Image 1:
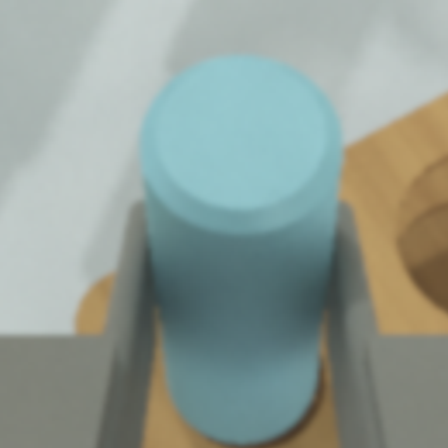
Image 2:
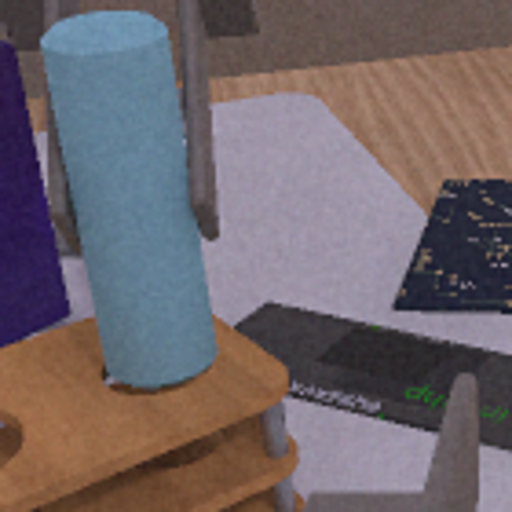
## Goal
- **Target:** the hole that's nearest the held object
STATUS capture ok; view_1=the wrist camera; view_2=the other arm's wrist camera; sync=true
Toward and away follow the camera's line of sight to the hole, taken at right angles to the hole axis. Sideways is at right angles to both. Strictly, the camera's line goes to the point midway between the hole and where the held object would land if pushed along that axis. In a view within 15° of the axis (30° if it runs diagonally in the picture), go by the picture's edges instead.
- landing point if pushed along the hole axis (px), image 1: [241, 375]
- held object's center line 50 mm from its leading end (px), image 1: [241, 227]
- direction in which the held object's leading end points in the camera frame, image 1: [0.00, 0.53, 0.85]
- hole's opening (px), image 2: [157, 365]
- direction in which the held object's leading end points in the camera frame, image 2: [0.01, 0.89, 0.45]
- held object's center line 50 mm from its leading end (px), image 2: [124, 143]
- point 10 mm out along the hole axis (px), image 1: [250, 352]
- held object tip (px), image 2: [163, 365]
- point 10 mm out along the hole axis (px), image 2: [150, 324]
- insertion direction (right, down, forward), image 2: [0.01, 0.89, 0.45]
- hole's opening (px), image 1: [249, 377]
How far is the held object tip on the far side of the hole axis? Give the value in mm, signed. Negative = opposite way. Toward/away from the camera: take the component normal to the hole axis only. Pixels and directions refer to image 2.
-0.5
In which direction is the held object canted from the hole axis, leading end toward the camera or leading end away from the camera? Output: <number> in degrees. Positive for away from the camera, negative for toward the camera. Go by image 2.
0
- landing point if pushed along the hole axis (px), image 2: [163, 366]
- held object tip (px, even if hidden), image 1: [241, 374]
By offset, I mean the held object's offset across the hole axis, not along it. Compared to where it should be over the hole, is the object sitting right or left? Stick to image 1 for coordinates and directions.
left
